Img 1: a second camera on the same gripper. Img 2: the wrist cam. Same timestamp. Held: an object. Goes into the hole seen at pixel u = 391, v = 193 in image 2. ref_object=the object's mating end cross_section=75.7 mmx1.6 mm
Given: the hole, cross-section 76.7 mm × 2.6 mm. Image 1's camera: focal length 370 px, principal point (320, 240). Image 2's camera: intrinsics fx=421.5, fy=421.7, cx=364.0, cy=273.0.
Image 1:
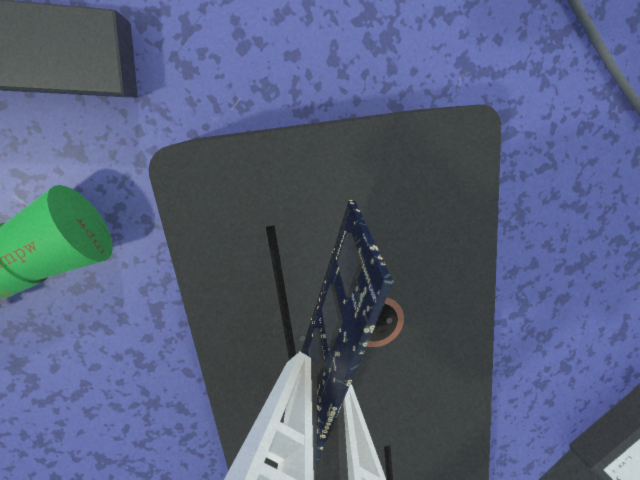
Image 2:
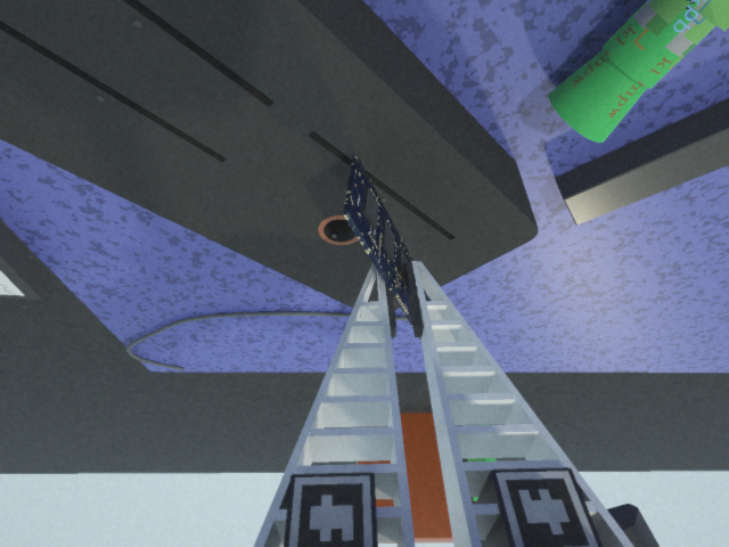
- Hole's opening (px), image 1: (289, 340)
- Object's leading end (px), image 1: (313, 319)
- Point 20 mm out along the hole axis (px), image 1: (296, 381)
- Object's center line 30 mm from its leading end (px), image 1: (325, 412)
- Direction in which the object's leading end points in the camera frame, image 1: [-0.10, -0.48, 0.87]
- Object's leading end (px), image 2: (398, 236)
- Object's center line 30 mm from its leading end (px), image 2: (398, 292)
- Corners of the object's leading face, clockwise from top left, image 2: (354, 159), (359, 158), (432, 296), (428, 297)
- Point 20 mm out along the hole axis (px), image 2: (394, 233)
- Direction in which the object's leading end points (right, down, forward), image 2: [0.06, -0.68, 0.73]
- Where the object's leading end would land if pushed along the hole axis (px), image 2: (397, 218)
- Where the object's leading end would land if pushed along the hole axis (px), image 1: (308, 303)
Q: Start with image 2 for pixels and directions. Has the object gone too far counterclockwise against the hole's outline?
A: No
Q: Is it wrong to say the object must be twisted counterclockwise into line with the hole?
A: No
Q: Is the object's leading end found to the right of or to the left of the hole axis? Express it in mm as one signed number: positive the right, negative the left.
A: 1.5
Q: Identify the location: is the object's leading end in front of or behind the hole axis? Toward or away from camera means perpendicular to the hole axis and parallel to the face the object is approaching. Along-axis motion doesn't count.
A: Behind
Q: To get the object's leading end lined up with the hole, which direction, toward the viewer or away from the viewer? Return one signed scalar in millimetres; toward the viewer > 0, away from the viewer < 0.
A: 13.7
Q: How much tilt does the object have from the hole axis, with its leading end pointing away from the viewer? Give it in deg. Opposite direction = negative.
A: 12
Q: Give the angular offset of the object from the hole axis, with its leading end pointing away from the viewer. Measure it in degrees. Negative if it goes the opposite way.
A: 12
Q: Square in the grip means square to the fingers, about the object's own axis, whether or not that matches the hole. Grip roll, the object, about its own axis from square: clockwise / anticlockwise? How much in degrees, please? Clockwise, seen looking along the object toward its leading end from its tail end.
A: Anticlockwise, 27°
